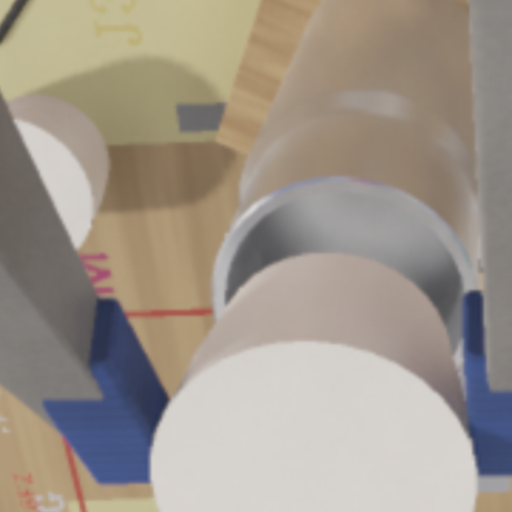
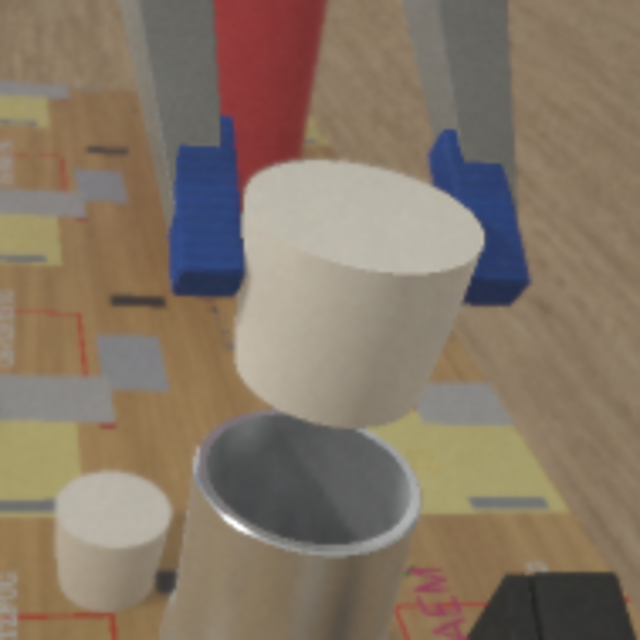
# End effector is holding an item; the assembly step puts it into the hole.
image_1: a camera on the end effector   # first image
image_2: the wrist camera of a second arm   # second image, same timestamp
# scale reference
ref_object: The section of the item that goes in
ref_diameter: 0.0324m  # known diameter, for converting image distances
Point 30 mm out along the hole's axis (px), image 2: [342, 309]
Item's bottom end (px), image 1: [334, 360]
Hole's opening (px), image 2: [308, 474]
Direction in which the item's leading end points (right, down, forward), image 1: [-0.04, -0.57, 0.82]
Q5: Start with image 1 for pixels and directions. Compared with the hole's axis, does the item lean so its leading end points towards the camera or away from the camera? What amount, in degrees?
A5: 2 degrees towards
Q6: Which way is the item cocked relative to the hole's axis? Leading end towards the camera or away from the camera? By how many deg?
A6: 2 degrees towards
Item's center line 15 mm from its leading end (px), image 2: [347, 284]
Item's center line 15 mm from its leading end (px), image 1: [324, 424]
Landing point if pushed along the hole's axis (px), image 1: [347, 297]
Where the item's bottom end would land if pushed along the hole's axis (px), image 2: [308, 468]
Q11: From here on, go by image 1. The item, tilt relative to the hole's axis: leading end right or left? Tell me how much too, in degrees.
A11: 1 degree left
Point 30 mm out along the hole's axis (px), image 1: [324, 416]
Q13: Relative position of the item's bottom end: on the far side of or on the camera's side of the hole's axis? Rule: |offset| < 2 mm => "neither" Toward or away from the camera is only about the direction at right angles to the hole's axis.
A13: neither
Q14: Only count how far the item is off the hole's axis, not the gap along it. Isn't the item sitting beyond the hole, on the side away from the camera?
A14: No
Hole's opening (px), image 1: [346, 307]
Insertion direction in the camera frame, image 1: [-0.03, -0.54, 0.84]
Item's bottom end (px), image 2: [328, 369]
